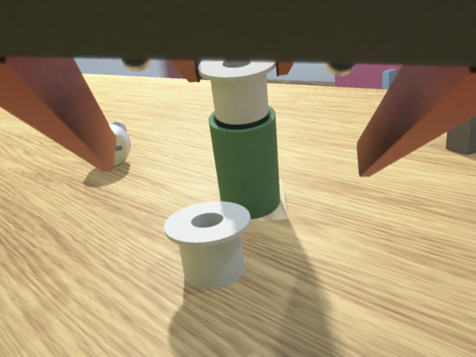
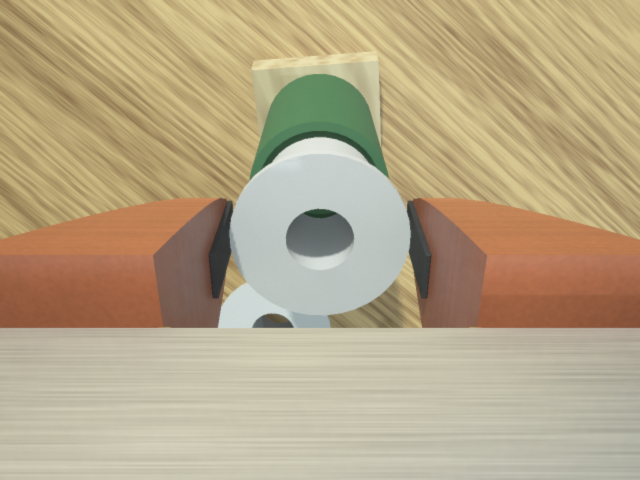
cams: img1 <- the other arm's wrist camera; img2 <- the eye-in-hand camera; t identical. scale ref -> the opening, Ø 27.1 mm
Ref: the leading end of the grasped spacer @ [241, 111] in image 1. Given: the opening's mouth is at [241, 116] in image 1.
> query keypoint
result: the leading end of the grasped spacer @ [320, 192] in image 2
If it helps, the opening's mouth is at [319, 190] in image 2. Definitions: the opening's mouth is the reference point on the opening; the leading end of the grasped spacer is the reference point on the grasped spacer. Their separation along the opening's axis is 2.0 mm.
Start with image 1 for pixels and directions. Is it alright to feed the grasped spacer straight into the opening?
Yes. It's lined up and straight, so push it straight in.

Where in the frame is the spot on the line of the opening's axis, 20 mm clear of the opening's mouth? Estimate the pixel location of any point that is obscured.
[237, 76]

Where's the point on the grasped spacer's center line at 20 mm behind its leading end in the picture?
[237, 72]

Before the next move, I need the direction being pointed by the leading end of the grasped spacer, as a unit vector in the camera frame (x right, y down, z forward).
[0.10, 0.82, 0.56]

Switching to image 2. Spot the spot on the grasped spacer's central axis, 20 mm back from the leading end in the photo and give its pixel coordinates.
[320, 230]

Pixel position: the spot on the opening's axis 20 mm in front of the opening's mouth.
[319, 227]

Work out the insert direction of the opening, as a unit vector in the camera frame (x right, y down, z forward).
[0.00, -0.45, 0.89]

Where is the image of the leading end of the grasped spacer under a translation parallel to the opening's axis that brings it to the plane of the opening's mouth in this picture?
[320, 188]

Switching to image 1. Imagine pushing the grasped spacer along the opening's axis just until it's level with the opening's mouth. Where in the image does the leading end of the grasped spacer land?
[242, 115]
